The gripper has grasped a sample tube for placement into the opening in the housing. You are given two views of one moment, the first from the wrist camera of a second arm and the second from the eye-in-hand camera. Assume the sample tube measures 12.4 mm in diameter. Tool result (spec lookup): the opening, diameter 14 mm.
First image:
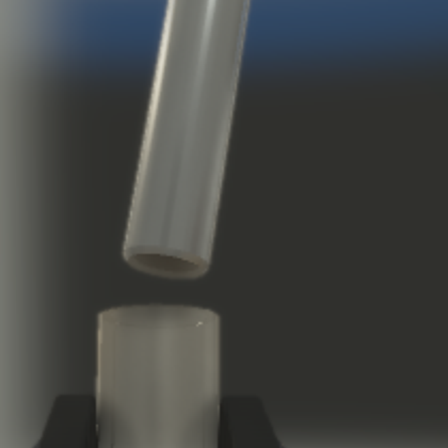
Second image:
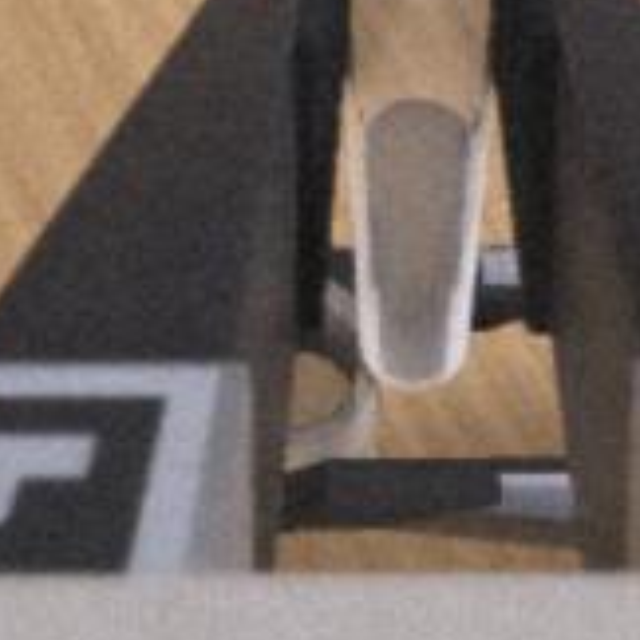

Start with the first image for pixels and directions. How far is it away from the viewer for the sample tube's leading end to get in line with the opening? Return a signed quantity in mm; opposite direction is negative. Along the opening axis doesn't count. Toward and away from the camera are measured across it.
13.2
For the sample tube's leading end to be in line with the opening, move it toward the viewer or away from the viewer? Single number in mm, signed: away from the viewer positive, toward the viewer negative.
13.2
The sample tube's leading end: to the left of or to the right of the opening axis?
right
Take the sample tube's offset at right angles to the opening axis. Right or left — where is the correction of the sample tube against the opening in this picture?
Left
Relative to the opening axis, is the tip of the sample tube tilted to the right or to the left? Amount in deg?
left, 9°
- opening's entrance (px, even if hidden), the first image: (158, 317)
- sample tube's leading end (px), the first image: (164, 266)
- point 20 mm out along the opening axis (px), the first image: (159, 195)
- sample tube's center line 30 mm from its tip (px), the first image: (196, 77)
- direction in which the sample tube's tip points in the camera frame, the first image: [-0.16, 0.95, -0.25]
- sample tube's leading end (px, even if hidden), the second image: (413, 337)
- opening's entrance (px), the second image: (297, 358)
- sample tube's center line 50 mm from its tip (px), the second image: (417, 145)
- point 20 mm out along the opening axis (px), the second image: (294, 325)
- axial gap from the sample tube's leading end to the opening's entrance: 4.6 mm
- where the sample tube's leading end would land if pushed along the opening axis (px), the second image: (412, 345)
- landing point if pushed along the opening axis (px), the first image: (164, 298)
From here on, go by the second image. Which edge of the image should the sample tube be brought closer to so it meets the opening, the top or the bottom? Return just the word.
bottom
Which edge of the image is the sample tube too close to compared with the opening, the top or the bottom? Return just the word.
top
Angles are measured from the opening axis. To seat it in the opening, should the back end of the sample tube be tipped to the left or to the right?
right
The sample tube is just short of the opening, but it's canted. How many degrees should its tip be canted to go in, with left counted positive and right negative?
+2°
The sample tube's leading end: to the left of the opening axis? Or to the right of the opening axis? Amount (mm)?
right, 13.2 mm
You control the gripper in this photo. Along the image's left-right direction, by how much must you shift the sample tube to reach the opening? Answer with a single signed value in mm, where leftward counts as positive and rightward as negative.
+13.2 mm
